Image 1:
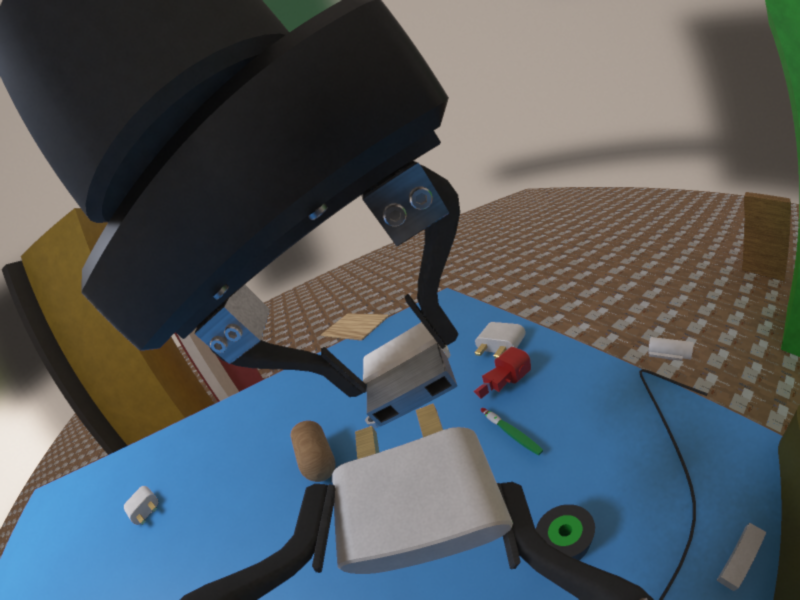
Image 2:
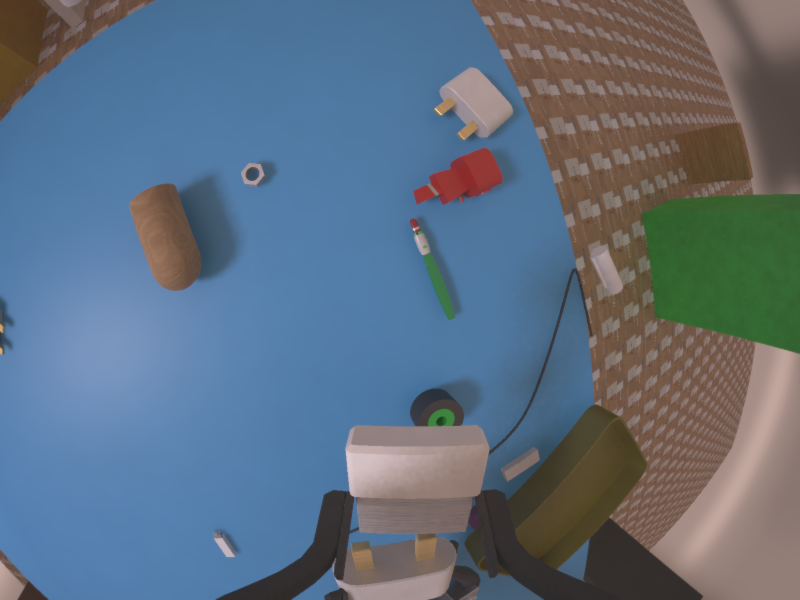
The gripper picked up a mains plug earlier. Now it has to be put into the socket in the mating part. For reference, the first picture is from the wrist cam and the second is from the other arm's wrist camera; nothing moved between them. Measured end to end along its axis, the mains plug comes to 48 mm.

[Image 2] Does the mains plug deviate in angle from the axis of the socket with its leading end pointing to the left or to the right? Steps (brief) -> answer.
Leading end at (393, 541)
30 mm back along its center line: (395, 574)
If it were straight, that would be at (393, 580)
The difference has a component of 2.3 px to the right
At about 2.57 px/mm, that's 2.3 / 2.57 = 0.9 mm
Its rear end leans asin(0.9 / 30) = 2° that way, so its leading end points to the left
Answer: left

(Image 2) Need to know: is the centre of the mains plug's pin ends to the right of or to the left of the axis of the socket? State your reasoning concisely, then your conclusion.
Leading end at (393, 541), socket at (412, 523)
Gap along the axis ≈ 7.8 mm
Pushed straight in, it lands at (393, 528)
Its miss has a component of 18.9 px to the left
Scale that way ≈ 3.18 px/mm
Offset = 18.9 / 3.18 = 5.9 mm
Answer: left

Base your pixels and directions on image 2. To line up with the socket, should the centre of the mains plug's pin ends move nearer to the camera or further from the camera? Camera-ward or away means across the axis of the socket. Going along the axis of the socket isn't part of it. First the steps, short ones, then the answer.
Image 2: leading end at (393, 541), socket at (412, 523)
Image 1: leading end at (395, 420), socket at (411, 400)
Let g be the gap along the axis, d the offset away from image 2's camera, and s the offset to the right in image 2
s ≈ -5.9 mm
In image 2 it looks 6.8 mm out along the axis: 0.62 g - 0.78 d - 0.03 s = 6.8
In image 1 it looks 5.8 mm out along the axis: 0.69 g + 0.65 d - 0.33 s = 5.8
Solving: g = 7.8 mm, d = -2.3 mm
Answer: further

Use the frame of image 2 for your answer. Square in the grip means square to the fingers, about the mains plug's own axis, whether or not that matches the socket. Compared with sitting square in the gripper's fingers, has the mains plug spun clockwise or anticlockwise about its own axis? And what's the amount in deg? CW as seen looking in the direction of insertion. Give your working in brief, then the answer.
Across its leading end, its midline runs from (350, 547) to (435, 533)
Square in the fingers, that would run from (355, 559) to (428, 522)
So it's rolled about 21° anticlockwise
Answer: anticlockwise, 21 degrees

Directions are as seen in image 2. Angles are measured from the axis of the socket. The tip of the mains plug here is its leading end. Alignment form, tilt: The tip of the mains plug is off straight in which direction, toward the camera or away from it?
The tip is off straight by 6° toward the camera.

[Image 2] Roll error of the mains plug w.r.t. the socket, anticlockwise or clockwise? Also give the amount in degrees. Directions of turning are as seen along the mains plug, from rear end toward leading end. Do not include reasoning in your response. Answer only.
clockwise, 12 degrees

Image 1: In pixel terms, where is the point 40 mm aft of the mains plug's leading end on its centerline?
(418, 530)

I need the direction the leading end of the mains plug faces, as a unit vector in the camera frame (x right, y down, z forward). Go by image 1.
[-0.15, -0.48, 0.86]

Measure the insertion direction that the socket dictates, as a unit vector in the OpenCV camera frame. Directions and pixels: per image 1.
[-0.07, -0.42, 0.90]

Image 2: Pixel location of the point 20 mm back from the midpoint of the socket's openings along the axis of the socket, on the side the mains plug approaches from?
(410, 554)

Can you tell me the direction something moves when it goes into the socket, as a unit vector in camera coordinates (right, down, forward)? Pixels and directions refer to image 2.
[0.01, -0.98, -0.21]

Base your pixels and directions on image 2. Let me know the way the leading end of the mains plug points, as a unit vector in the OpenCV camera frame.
[-0.03, -0.95, -0.30]

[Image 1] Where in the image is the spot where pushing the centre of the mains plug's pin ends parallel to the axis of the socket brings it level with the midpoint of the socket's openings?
(393, 404)

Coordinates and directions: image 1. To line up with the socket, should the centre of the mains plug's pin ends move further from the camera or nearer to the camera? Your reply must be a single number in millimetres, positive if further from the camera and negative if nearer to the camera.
-0.9

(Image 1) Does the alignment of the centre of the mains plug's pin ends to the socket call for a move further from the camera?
no
